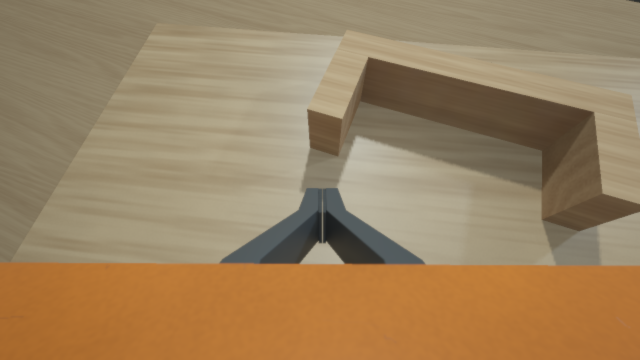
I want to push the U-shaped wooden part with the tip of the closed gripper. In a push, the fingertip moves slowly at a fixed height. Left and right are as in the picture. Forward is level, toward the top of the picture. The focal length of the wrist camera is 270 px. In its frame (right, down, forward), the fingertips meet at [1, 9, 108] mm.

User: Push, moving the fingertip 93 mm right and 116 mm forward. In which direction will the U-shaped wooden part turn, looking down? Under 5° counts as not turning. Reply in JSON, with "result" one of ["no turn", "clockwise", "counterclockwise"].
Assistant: {"result": "clockwise"}

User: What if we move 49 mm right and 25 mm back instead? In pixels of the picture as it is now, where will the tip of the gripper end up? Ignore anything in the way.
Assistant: [458, 267]
